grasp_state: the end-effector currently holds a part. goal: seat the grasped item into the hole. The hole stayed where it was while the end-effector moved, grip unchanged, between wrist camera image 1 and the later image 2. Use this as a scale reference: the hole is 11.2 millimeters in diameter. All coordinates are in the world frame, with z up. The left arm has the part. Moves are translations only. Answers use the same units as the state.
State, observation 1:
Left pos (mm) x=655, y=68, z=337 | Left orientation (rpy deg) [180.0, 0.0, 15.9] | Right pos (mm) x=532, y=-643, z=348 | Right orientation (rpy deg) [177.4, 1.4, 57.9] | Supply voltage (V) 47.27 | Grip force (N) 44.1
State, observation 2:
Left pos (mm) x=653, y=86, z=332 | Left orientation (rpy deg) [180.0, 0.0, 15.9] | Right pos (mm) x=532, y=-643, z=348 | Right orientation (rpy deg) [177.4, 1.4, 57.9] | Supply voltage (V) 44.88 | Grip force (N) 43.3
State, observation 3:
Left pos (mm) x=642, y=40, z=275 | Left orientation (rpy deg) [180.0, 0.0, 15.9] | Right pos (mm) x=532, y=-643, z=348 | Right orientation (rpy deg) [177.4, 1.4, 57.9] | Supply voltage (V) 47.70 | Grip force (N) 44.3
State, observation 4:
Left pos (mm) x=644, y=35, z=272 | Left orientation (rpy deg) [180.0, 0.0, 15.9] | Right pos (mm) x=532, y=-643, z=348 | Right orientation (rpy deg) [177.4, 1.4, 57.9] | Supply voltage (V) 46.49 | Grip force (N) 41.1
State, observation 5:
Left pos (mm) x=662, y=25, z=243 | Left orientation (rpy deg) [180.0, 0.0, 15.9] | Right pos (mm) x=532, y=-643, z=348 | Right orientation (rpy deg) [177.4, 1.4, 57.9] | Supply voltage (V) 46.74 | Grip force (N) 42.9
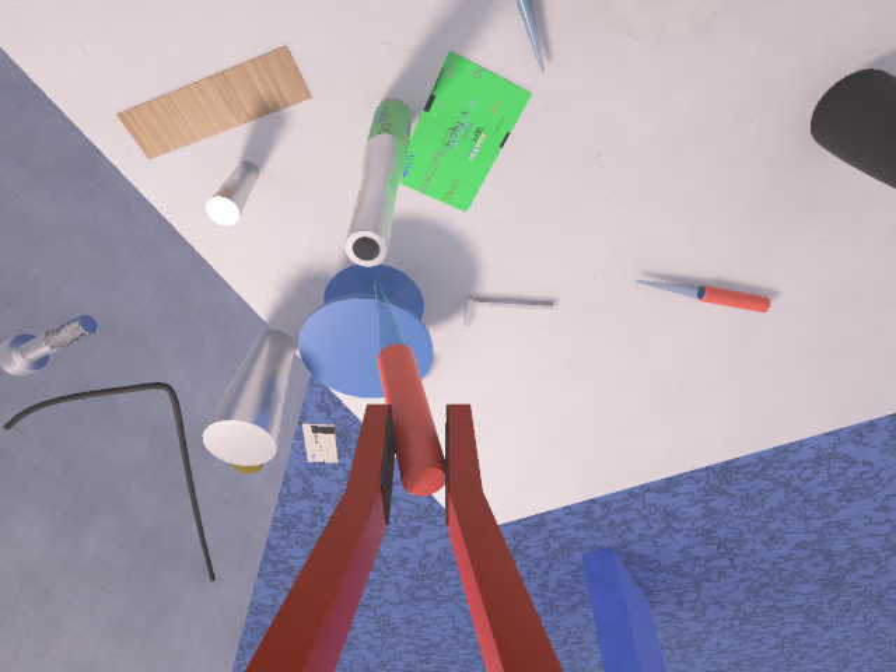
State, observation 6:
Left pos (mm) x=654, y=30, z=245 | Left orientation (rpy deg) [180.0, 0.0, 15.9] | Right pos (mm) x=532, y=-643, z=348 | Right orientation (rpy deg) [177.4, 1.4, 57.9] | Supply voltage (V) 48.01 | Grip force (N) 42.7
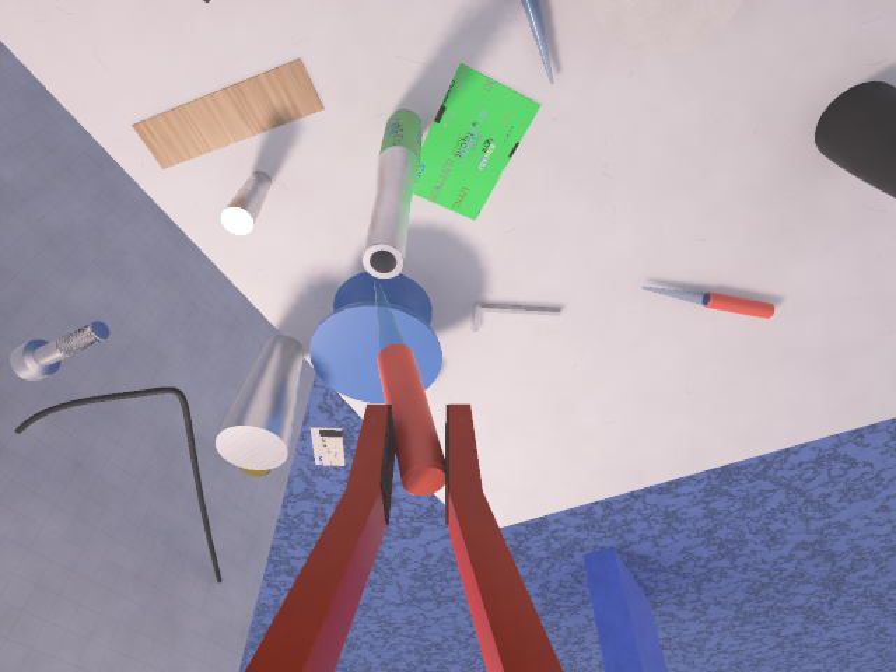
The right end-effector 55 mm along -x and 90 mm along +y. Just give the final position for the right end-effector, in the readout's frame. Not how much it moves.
x=477, y=-553, z=348
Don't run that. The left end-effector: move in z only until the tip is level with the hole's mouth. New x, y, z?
x=654, y=30, z=234
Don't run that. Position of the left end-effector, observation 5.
x=662, y=25, z=243
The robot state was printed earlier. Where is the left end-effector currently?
x=654, y=30, z=245
